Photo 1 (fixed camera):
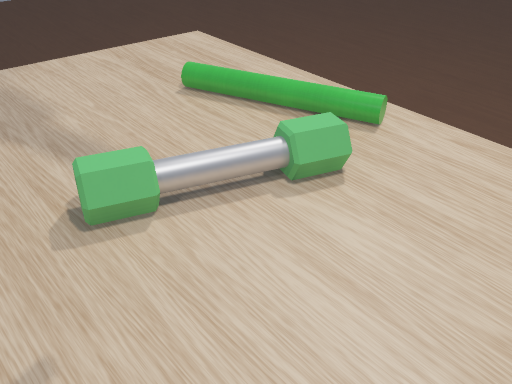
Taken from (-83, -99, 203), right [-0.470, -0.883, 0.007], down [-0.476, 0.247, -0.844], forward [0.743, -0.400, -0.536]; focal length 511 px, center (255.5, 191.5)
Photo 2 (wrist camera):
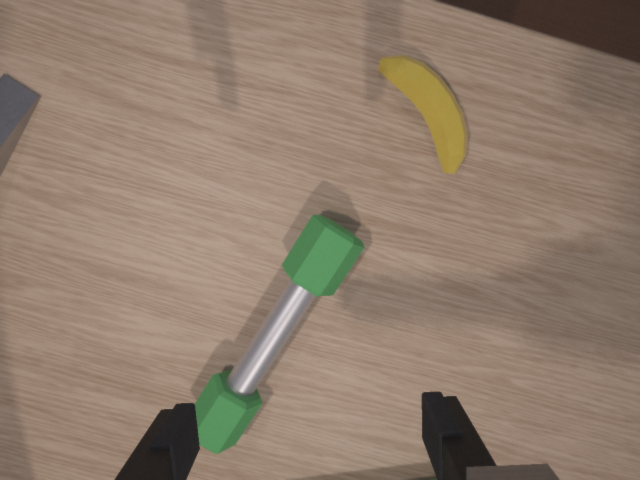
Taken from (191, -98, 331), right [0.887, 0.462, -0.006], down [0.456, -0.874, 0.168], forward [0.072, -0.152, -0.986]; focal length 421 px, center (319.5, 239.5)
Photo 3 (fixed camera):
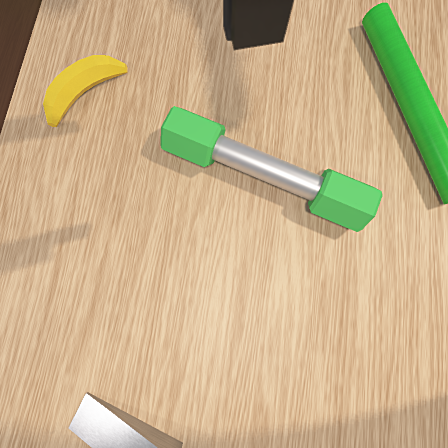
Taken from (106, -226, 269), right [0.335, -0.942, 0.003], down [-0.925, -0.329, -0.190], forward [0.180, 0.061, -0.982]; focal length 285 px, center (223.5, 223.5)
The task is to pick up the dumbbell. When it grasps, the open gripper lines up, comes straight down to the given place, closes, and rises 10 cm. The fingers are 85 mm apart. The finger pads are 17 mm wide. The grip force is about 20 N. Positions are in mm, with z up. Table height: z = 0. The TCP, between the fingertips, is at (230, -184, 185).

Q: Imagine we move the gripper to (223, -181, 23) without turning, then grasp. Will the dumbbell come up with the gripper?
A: No.

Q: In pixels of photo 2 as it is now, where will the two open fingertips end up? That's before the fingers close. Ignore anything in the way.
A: (254, 290) and (366, 284)

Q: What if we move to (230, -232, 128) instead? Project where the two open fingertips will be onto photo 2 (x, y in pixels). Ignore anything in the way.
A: (191, 434) and (351, 426)

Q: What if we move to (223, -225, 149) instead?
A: (170, 443) and (347, 435)

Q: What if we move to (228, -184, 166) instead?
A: (206, 397) and (406, 388)

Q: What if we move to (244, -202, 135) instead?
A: (236, 407) and (404, 399)

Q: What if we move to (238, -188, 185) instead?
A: (212, 442) and (434, 432)

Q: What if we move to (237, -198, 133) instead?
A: (228, 392) and (395, 384)

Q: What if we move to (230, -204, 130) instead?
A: (212, 392) and (377, 385)
